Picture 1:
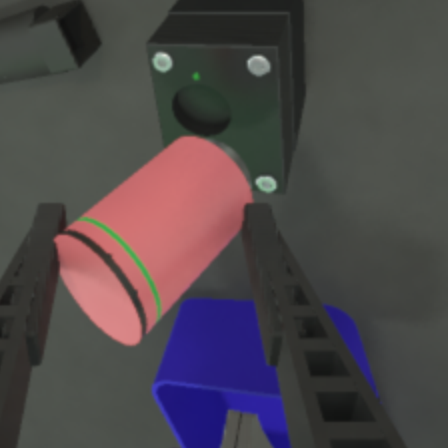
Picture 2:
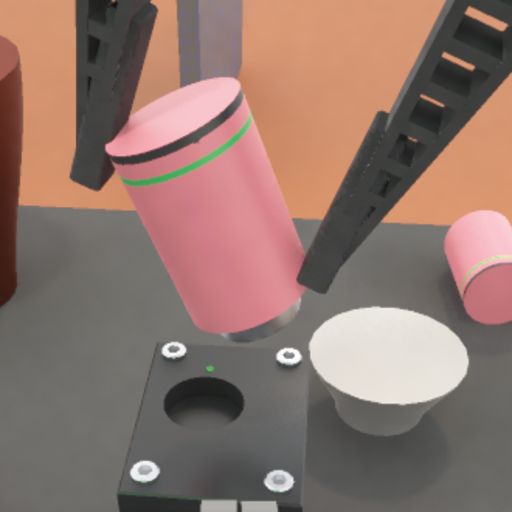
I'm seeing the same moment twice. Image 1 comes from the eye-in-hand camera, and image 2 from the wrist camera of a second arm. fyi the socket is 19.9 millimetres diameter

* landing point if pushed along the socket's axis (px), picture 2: (258, 406)
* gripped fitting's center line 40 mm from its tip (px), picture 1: (117, 267)

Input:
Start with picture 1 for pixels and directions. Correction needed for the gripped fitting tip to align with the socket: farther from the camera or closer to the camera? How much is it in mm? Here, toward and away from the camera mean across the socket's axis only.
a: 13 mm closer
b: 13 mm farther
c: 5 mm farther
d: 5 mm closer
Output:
c

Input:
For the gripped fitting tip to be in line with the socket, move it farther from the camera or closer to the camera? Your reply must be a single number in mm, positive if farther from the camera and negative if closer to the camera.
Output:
5
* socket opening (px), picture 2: (203, 402)
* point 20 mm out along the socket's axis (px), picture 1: (182, 148)

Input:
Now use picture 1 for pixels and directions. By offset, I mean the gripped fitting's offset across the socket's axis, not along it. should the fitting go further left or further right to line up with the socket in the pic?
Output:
further left

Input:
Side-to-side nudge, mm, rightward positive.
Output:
-12 mm
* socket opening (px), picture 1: (201, 110)
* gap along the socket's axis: 27 mm
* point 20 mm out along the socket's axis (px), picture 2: (201, 336)

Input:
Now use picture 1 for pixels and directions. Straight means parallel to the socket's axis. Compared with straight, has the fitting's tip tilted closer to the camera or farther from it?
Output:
Closer to the camera.

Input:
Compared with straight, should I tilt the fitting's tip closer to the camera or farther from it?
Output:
Farther from the camera.
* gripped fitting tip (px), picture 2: (260, 316)
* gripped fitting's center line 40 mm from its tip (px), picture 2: (186, 150)
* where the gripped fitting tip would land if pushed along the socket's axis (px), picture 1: (242, 114)

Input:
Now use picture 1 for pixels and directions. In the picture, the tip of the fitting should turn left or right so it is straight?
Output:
left

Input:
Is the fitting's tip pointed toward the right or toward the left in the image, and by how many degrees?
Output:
Toward the right, 20.3°
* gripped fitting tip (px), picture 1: (222, 169)

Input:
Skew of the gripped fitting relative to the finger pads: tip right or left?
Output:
right
